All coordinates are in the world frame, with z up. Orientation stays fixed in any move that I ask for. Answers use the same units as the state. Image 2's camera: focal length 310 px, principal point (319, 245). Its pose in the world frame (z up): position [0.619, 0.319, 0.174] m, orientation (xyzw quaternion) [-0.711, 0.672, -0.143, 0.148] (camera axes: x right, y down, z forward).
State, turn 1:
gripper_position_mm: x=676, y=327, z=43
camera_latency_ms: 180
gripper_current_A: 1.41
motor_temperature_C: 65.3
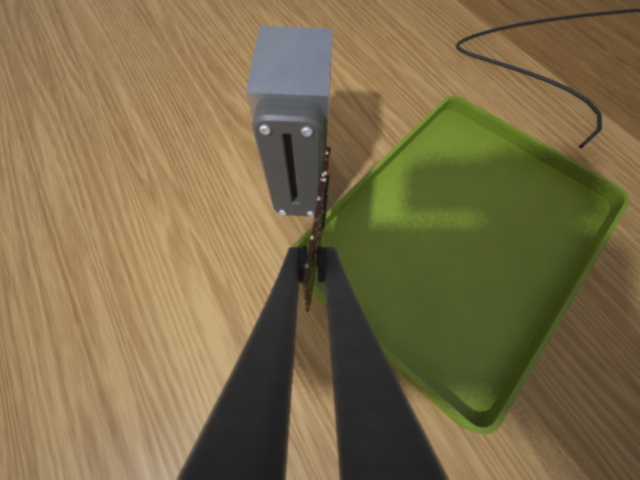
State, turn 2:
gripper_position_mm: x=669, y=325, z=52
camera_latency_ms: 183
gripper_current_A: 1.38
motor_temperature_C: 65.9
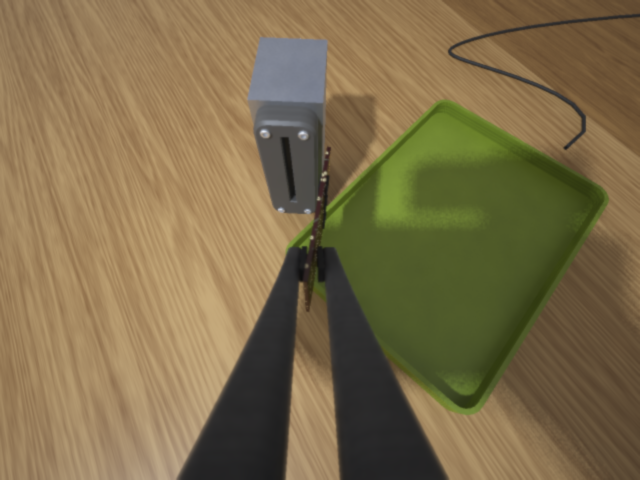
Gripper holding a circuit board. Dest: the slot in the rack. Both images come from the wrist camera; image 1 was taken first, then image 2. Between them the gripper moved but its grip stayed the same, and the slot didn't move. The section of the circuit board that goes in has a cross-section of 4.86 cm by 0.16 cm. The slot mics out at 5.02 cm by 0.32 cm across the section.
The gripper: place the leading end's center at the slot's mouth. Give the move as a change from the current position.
x=9, y=18, z=-8
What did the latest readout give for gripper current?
1.38 A
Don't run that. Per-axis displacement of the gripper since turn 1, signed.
x=-7, y=-2, z=9
